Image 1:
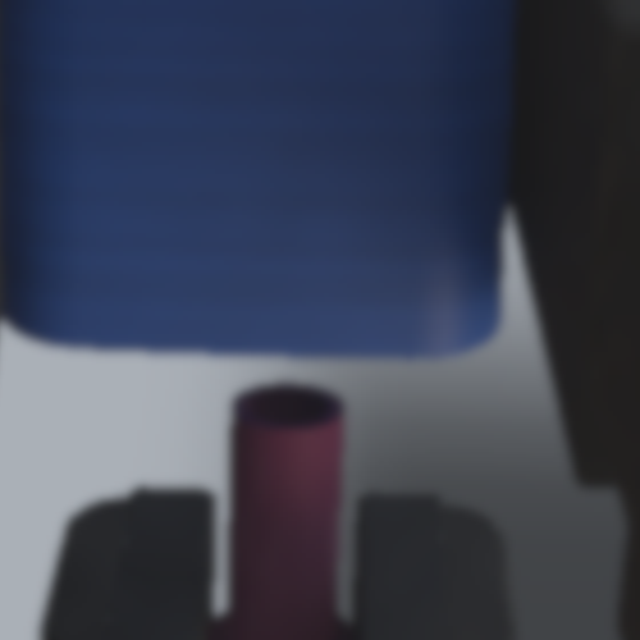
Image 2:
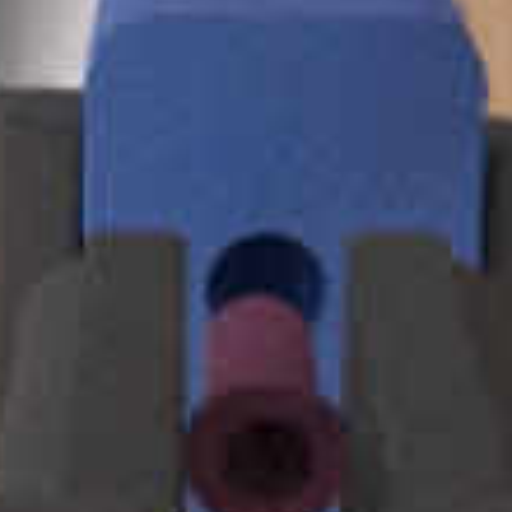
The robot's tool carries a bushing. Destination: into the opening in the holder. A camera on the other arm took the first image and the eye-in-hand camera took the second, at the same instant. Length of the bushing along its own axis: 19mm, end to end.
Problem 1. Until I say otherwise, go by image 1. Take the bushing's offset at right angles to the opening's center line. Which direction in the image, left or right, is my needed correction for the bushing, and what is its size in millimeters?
Left, 0.8 mm

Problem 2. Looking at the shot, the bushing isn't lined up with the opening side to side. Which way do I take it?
Left

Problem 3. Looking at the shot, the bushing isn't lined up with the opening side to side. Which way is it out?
Right
